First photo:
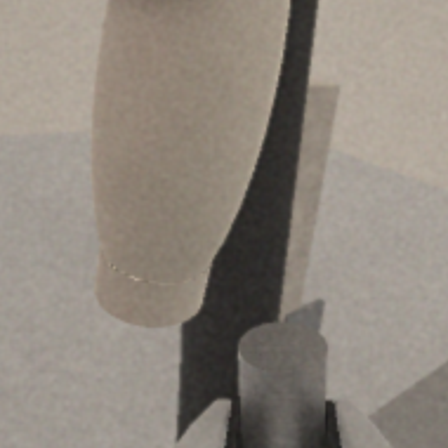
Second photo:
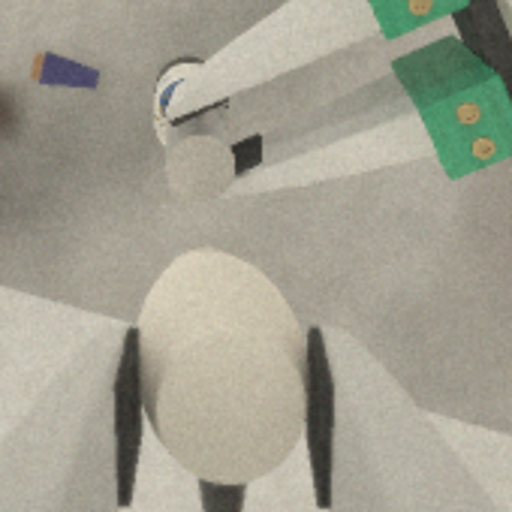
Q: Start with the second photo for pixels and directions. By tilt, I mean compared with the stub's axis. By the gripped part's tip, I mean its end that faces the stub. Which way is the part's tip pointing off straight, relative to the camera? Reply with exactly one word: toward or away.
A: away
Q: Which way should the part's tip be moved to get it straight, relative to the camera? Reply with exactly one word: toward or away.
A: toward
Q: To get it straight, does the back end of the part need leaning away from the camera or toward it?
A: Away from the camera
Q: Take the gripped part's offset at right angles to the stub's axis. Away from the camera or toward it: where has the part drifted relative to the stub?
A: Away from it
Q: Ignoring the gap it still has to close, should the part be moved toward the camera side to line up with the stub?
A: Yes
